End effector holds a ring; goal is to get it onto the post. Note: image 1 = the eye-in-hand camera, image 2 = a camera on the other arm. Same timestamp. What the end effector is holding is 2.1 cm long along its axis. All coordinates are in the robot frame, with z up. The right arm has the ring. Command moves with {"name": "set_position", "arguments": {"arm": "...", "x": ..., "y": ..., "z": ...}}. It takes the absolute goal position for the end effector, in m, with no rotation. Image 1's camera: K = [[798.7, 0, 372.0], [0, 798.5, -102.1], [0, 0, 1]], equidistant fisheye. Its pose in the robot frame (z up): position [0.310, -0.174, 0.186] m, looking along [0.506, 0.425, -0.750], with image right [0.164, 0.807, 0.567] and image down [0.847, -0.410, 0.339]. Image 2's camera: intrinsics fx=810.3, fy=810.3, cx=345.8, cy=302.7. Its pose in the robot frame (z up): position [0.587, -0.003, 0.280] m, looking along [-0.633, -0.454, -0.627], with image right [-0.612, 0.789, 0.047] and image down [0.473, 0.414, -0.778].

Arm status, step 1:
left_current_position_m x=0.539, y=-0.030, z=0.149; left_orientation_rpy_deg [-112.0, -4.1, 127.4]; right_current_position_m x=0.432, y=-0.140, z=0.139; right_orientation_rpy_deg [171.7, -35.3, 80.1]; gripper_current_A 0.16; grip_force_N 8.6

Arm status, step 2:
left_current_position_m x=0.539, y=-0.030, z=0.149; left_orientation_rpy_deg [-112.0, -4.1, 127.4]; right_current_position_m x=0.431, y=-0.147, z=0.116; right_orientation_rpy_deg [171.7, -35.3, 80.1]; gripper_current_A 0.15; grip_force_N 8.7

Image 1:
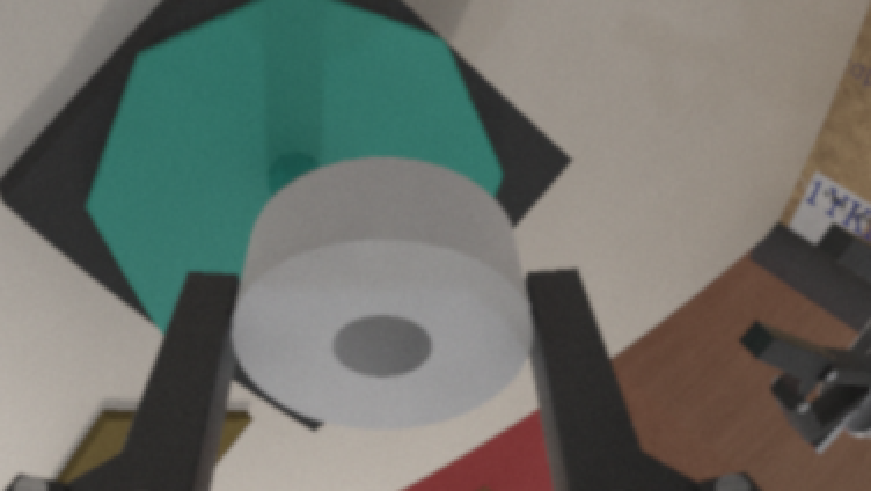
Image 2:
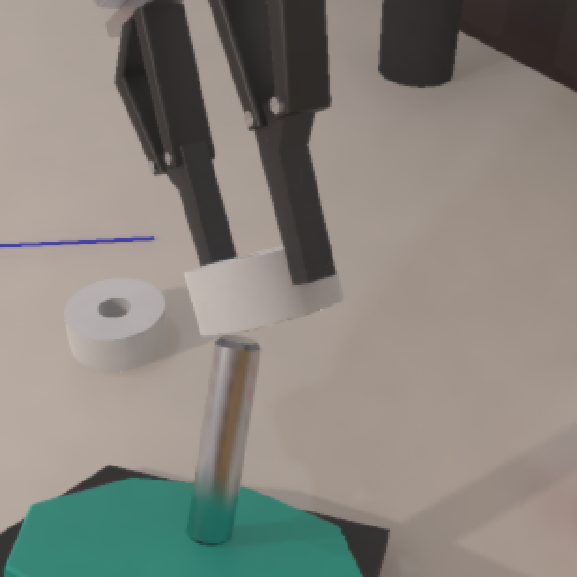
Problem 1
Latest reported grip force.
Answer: 8.7 N
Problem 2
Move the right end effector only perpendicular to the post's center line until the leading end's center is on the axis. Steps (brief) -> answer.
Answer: Now at x=0.431, y=-0.147, z=0.116
Move by x=0.005, y=-0.008, z=0.001
x: 0.431 + 0.005 = 0.436
y: -0.147 - 0.008 = -0.155
z: 0.116 + 0.001 = 0.117
Answer: {"name": "set_position", "arguments": {"arm": "right", "x": 0.436, "y": -0.155, "z": 0.117}}
